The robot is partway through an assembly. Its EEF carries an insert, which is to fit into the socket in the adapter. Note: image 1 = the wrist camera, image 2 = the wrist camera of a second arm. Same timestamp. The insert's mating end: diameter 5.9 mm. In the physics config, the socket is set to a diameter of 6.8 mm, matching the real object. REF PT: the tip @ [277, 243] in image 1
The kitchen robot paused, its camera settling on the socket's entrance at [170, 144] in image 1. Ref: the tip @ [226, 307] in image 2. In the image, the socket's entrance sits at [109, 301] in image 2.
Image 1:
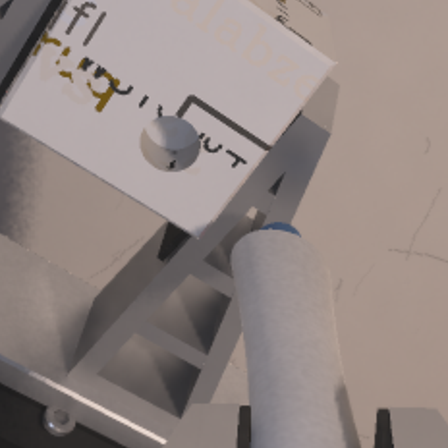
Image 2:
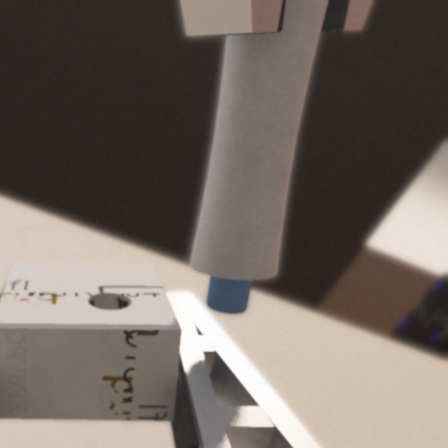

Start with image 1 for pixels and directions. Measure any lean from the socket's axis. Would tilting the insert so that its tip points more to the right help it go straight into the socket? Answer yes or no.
yes
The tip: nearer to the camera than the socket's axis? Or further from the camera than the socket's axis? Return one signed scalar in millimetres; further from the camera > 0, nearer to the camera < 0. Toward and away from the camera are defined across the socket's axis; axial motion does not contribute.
12
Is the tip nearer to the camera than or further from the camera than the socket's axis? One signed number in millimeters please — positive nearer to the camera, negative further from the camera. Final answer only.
-12
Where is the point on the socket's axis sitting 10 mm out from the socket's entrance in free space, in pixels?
[164, 185]
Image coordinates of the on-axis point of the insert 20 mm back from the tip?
[291, 340]
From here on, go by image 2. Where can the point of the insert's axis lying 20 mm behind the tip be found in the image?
[249, 169]
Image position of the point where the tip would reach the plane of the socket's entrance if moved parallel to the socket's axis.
[225, 310]
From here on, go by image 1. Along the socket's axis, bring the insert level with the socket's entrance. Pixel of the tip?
[277, 240]
